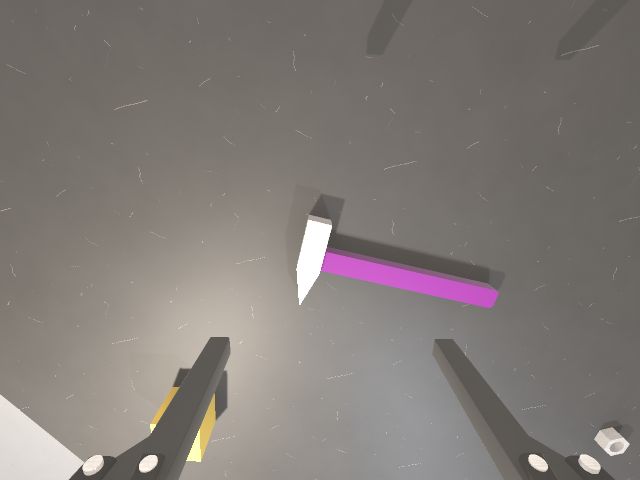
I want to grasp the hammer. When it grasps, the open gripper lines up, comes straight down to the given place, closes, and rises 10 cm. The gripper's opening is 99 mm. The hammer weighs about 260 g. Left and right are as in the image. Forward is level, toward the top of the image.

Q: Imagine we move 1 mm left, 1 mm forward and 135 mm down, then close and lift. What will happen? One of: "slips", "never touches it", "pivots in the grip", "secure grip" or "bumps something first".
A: secure grip
